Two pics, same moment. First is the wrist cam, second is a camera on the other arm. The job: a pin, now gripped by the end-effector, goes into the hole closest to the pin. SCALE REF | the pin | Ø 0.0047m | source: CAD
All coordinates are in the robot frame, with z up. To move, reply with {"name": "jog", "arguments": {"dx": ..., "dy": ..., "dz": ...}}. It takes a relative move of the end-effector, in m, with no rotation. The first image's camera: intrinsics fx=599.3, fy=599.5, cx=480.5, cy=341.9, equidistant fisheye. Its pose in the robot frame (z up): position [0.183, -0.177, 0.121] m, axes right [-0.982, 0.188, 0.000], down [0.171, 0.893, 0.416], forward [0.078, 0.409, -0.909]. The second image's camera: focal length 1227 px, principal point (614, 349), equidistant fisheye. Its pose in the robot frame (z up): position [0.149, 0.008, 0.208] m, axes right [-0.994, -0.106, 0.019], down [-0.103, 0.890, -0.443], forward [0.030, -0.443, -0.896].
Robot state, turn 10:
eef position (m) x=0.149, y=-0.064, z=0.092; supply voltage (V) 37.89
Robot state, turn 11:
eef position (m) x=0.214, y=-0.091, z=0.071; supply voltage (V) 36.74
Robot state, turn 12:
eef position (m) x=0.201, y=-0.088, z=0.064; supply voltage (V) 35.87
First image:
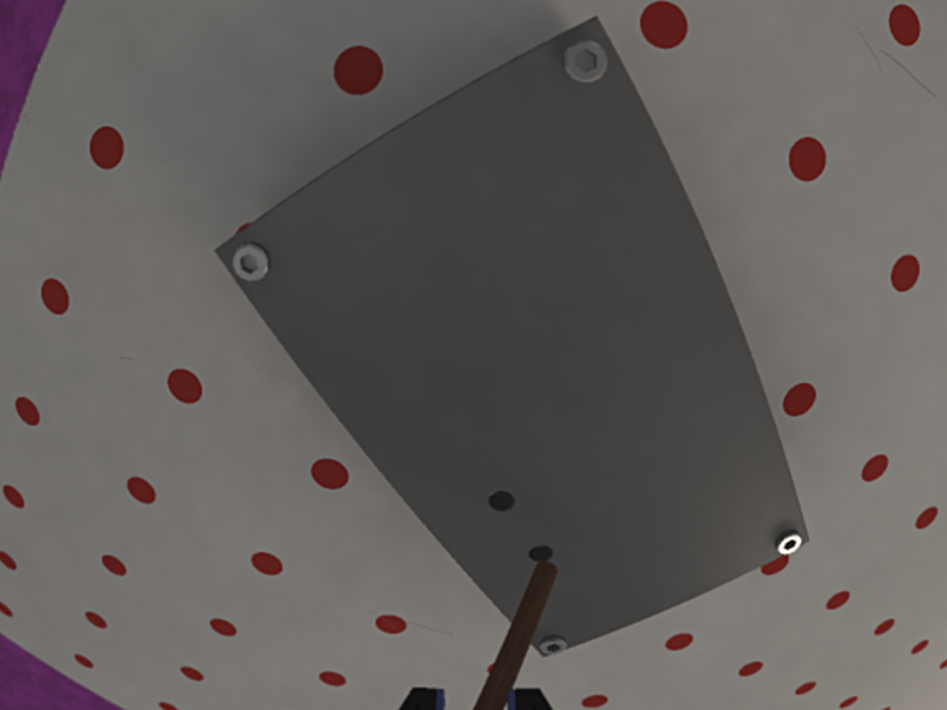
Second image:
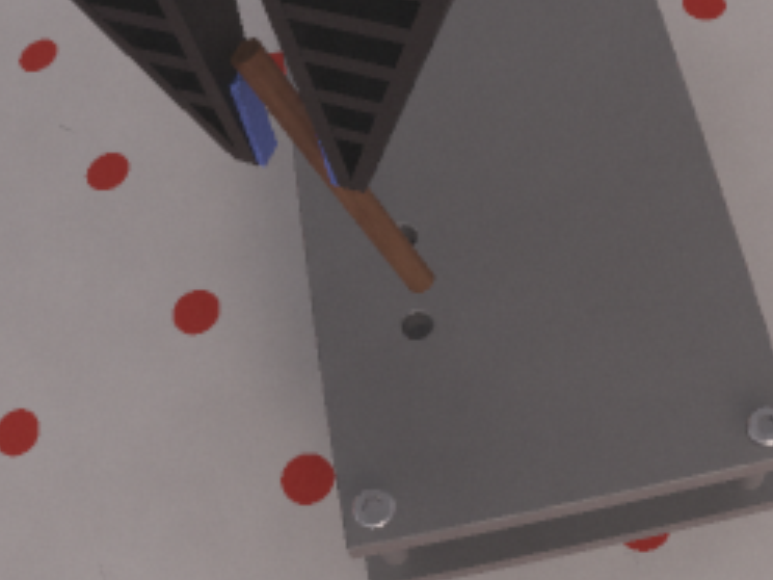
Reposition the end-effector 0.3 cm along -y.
{"name": "jog", "arguments": {"dx": 0.000, "dy": -0.003, "dz": 0.000}}

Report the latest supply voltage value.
35.87 V

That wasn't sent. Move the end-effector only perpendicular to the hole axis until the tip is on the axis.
{"name": "jog", "arguments": {"dx": 0.001, "dy": 0.004, "dz": 0.000}}
